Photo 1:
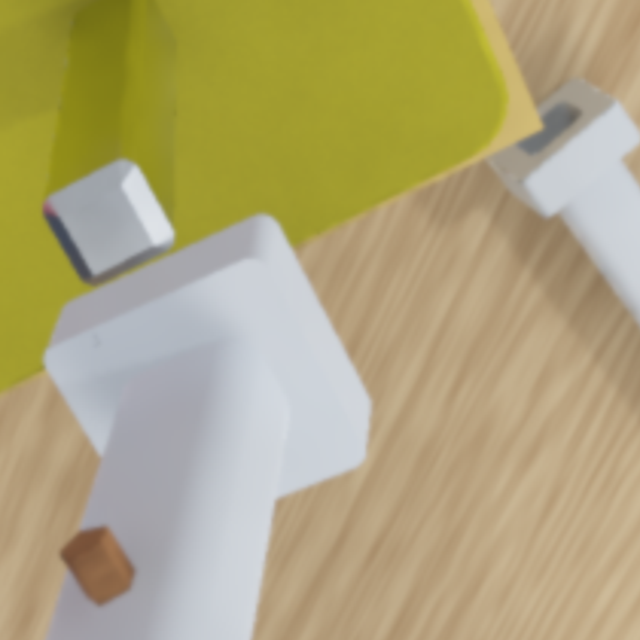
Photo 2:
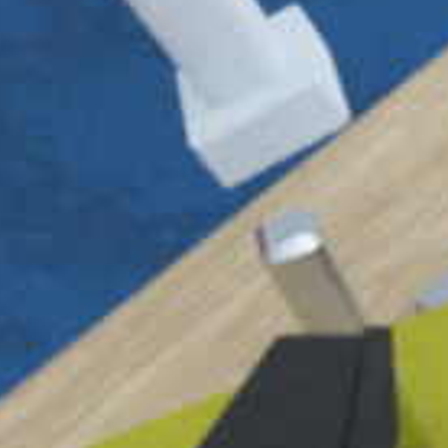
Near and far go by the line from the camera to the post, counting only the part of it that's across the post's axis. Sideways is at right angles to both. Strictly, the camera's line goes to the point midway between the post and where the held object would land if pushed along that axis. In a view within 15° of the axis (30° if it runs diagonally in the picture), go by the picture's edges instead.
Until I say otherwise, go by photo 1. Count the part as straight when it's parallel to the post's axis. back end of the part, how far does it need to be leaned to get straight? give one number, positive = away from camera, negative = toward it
-3°
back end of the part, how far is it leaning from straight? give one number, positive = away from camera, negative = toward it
+3°
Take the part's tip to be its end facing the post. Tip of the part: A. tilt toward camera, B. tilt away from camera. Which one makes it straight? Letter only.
B
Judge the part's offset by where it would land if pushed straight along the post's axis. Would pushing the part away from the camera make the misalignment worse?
Yes
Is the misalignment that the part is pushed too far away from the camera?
Yes
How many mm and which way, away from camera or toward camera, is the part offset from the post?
1.1 mm away from the camera.
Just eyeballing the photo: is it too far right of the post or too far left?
It's too far right.
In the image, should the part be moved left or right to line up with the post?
Left
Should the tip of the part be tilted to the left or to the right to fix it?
The tip should be tilted to the left.
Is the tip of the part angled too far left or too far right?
Too far right
